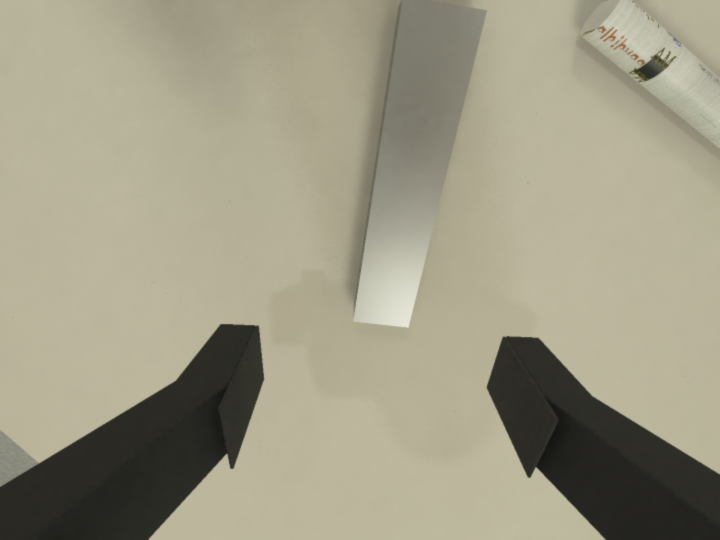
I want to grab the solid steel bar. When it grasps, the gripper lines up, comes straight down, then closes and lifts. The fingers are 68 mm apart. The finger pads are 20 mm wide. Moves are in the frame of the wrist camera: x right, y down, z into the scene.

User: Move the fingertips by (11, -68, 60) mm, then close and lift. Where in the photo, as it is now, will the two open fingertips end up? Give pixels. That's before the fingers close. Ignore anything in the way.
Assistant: (323, 177) and (465, 185)

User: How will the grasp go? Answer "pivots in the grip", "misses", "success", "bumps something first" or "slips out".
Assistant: success
